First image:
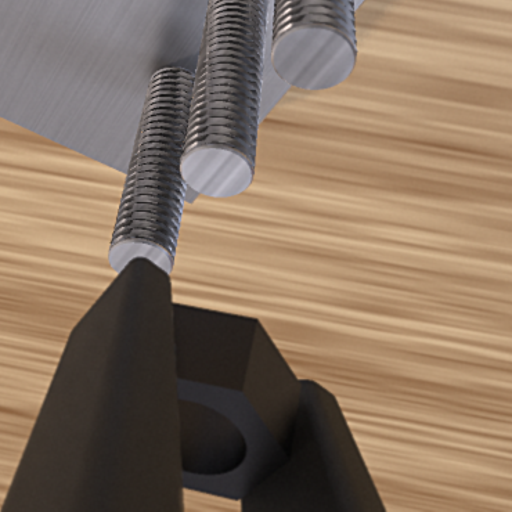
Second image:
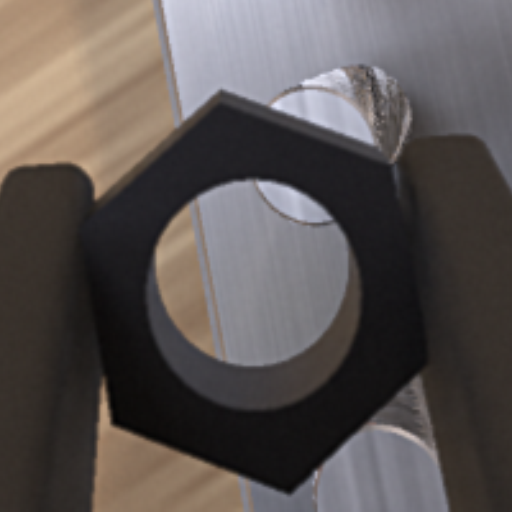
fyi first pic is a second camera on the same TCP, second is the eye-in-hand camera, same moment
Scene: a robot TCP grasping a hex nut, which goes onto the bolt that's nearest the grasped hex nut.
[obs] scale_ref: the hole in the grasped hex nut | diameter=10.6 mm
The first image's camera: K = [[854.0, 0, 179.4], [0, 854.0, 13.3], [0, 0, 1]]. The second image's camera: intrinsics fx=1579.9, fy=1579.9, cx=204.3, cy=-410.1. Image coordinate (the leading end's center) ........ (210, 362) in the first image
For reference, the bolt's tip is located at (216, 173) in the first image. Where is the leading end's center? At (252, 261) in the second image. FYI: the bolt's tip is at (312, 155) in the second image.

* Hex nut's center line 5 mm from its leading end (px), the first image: (199, 405)
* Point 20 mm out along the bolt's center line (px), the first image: (199, 307)
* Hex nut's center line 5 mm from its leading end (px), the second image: (252, 279)
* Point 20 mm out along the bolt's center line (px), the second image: (273, 186)
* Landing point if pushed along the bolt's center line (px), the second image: (312, 200)
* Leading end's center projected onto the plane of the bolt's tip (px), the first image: (232, 162)
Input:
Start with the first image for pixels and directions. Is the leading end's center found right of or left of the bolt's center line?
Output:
Right
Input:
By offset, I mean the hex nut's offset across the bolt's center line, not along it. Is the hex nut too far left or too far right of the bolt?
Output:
right
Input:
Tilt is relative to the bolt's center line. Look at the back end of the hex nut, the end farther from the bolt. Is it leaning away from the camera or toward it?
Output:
Toward it
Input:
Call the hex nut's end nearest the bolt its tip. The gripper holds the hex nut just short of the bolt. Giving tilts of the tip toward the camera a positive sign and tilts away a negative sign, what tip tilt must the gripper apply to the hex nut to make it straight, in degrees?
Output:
+7°
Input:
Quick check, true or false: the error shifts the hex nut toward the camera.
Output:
True
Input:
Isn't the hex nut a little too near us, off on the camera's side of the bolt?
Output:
Yes
